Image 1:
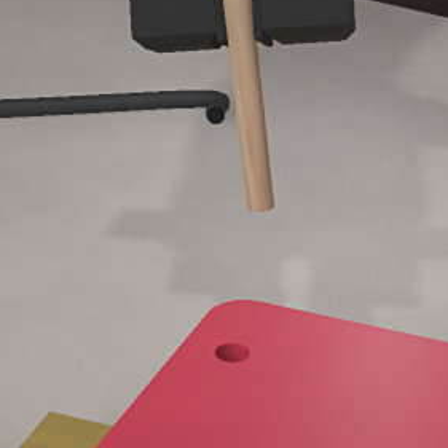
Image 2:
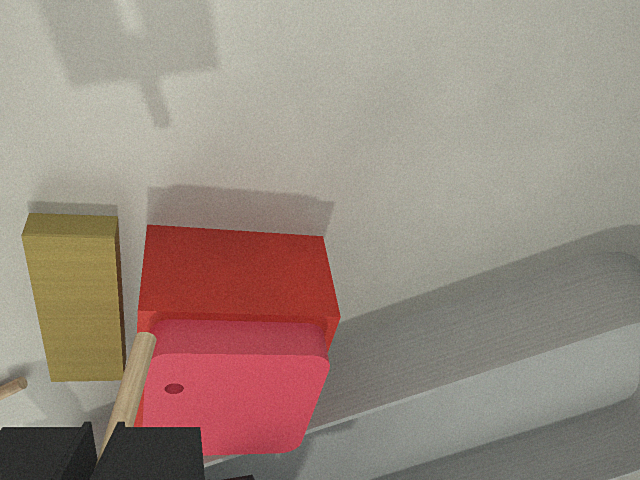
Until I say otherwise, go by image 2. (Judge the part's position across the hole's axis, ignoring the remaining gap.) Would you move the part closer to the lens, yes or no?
No

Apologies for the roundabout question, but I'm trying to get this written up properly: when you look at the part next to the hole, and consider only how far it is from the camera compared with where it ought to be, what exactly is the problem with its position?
It's too close to the camera

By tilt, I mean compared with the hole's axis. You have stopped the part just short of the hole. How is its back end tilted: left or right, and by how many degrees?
Left, 9°

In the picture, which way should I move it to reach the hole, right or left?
right

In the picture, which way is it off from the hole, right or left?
left
